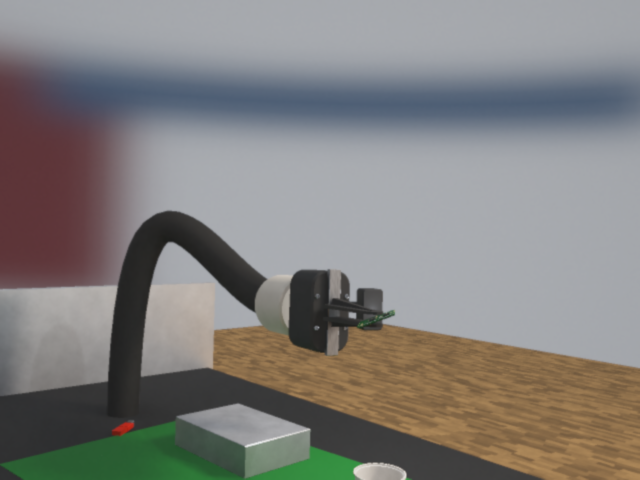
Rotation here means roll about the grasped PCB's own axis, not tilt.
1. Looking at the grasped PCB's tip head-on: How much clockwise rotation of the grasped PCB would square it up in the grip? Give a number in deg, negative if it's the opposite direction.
+22.4

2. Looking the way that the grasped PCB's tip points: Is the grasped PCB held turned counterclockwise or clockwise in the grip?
clockwise

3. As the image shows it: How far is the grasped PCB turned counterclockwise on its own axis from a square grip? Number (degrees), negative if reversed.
+22.4

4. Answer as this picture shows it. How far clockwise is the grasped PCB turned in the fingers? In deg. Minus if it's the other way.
-22.4
